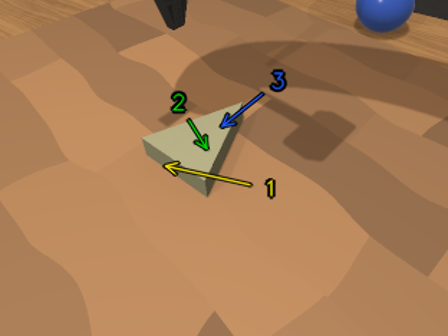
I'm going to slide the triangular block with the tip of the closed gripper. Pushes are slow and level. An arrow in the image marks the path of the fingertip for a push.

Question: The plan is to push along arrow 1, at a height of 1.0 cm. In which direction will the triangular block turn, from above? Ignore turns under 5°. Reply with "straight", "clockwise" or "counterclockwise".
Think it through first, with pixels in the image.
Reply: The push goes from [250, 184] to [165, 166].
In the image, it goes mostly left.
The center of mass is at [198, 146].
The push's line passes below the center of mass.
Pushing left, below the center of mass, turns it clockwise.
Answer: clockwise
